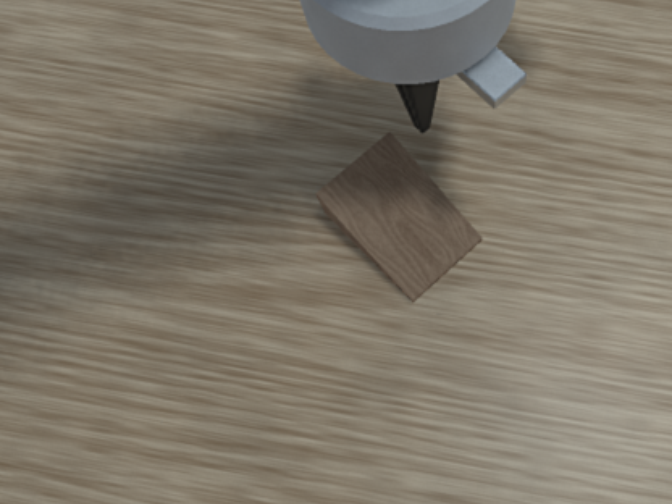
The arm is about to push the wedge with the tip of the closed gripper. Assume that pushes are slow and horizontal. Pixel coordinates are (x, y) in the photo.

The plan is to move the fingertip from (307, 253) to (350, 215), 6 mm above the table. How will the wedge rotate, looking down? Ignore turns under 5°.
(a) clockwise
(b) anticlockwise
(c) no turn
a
